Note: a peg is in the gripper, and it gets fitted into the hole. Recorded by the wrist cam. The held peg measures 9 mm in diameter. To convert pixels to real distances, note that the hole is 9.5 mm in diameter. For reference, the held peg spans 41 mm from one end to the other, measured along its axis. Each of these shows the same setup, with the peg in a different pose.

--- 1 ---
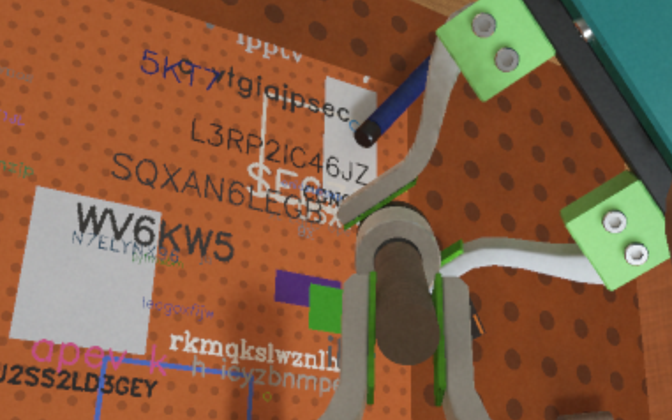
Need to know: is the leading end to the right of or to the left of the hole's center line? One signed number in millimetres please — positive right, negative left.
0.0
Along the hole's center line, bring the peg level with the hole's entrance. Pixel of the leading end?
(397, 261)
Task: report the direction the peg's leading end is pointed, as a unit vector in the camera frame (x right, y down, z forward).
[0.04, -0.16, 0.99]
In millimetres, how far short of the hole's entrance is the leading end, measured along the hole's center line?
Hard to tell when looking along the axis: about 0 to 12 mm. A look from the side would settle it.

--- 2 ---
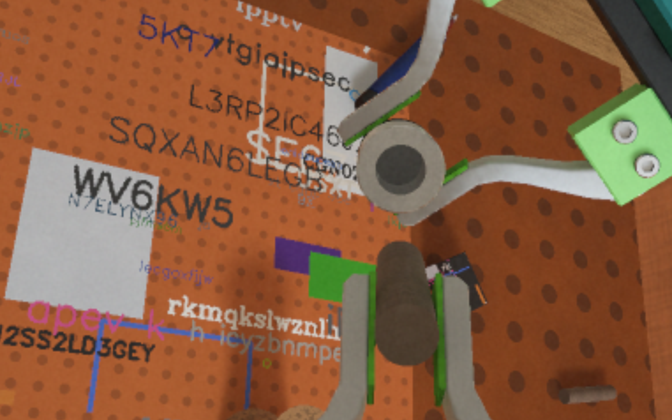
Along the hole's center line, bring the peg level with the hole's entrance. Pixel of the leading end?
(399, 263)
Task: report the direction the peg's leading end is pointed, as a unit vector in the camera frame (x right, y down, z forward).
[0.05, -0.17, 0.99]
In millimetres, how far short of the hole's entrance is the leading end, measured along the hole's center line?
Hard to tell when looking along the axis: about 0 to 10 mm. A look from the side would settle it.

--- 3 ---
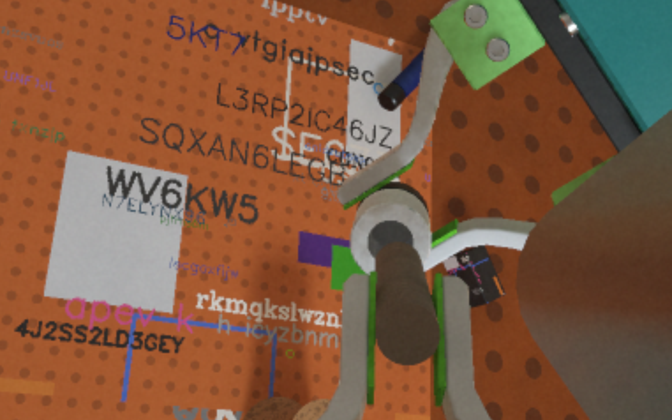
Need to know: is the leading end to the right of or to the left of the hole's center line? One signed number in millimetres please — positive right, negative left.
1.8
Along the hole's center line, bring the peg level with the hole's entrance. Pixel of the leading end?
(398, 247)
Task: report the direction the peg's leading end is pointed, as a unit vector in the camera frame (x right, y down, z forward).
[0.04, -0.16, 0.99]
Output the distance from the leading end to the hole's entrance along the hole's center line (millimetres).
12.2 mm

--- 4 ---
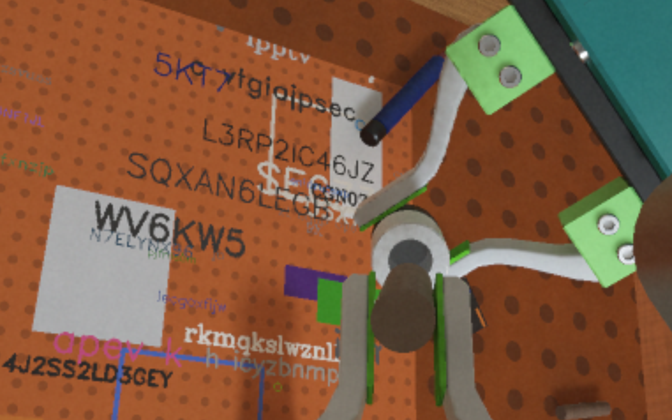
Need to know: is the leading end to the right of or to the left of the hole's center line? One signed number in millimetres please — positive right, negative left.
-1.3
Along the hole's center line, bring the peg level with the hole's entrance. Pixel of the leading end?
(404, 262)
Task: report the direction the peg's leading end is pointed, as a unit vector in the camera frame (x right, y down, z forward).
[0.10, -0.01, 0.99]
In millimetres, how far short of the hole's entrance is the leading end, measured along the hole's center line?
Hard to tell when looking along the axis: about 11 to 29 mm. A look from the side would settle it.

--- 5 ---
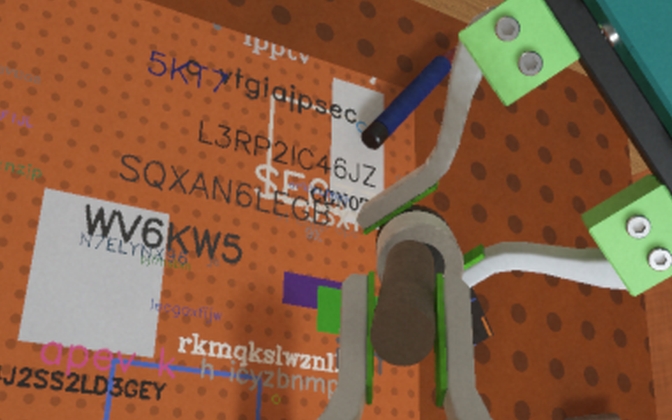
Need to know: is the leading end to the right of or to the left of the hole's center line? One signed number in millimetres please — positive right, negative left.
-2.1
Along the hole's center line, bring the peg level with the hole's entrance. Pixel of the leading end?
(409, 260)
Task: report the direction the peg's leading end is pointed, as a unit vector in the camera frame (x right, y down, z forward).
[0.11, -0.17, 0.98]
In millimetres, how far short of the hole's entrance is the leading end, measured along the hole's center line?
Hard to tell when looking along the axis: about 0 to 11 mm. A look from the side would settle it.

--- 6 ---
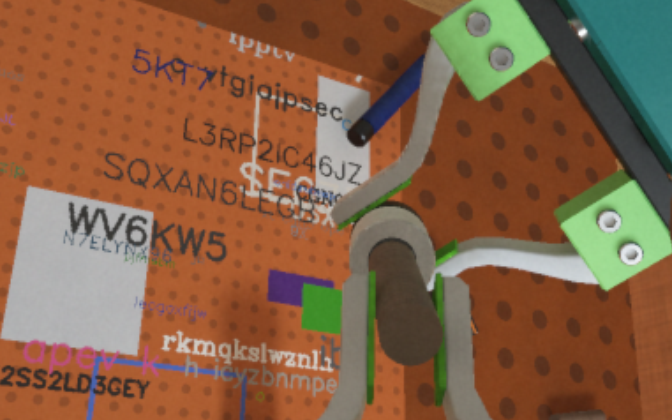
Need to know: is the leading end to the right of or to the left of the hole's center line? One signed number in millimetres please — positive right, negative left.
-0.1
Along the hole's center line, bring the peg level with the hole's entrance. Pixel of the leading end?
(391, 261)
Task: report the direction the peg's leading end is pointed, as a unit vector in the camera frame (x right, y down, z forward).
[0.00, -0.16, 0.99]
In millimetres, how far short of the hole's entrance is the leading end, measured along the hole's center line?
Hard to tell when looking along the axis: about 0 to 12 mm. A look from the side would settle it.

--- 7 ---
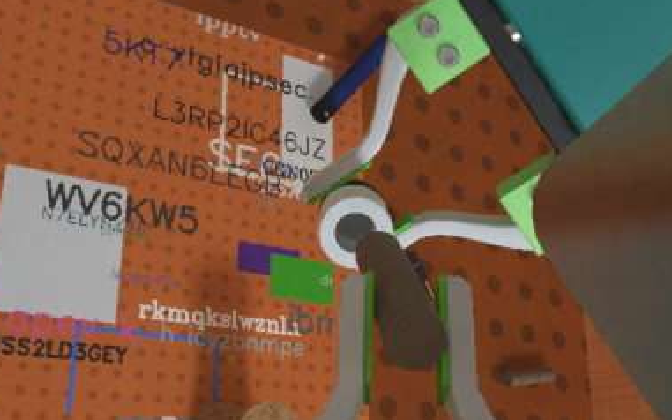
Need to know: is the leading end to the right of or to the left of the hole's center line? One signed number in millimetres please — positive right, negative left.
3.2
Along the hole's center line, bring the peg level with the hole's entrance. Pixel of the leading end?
(370, 221)
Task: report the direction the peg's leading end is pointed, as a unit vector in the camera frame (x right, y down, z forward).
[-0.08, -0.23, 0.97]
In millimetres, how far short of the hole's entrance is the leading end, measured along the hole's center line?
Hard to tell when looking along the axis: about 19 to 38 mm. A look from the side would settle it.
